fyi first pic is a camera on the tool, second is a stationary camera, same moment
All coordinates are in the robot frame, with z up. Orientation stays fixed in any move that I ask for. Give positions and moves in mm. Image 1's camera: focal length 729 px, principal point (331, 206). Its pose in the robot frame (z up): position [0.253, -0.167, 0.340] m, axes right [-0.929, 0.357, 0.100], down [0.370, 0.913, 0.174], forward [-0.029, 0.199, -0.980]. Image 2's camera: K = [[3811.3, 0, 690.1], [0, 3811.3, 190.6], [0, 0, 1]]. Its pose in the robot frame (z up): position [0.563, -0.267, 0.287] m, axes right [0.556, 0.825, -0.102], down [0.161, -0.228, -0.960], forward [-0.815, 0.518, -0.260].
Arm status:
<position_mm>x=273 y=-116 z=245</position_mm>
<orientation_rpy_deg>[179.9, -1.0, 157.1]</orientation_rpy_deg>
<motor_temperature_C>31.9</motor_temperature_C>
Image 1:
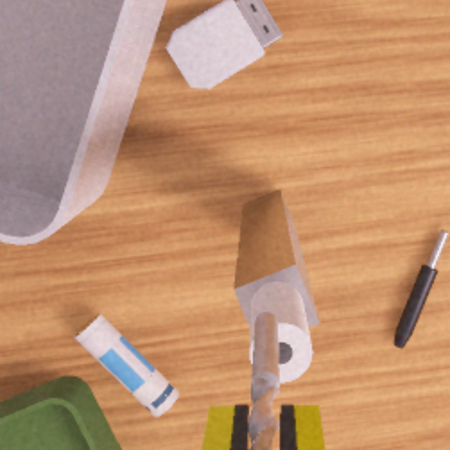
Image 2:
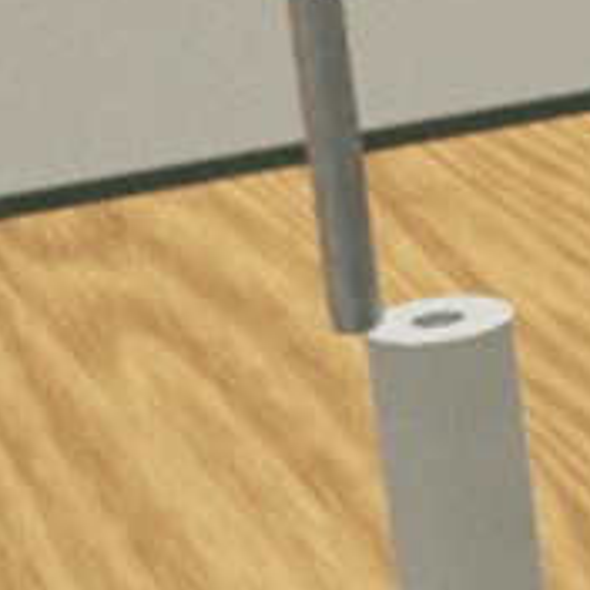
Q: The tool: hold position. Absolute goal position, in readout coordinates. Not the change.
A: x=273 y=-116 z=245

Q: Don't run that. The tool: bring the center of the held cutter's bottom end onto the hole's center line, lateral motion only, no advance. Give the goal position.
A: x=273 y=-108 z=245
